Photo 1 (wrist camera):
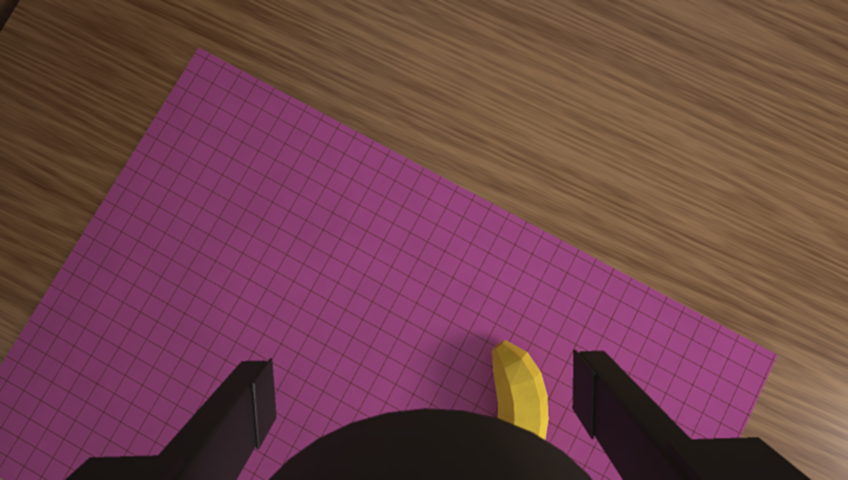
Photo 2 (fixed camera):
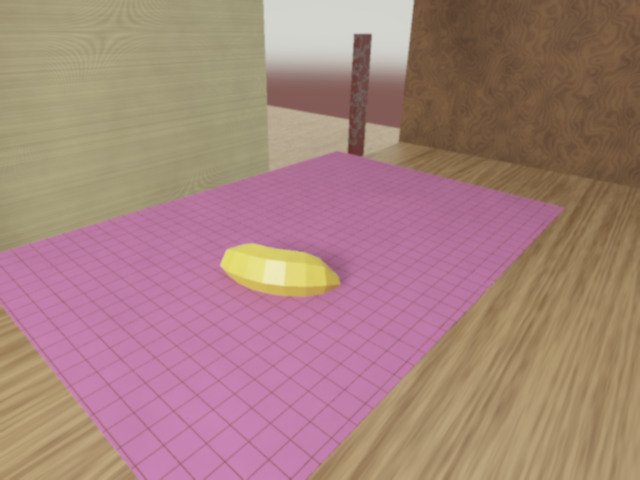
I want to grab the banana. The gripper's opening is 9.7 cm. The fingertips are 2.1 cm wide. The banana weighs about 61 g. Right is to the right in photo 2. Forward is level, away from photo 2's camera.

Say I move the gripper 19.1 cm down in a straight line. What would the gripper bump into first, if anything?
Nothing
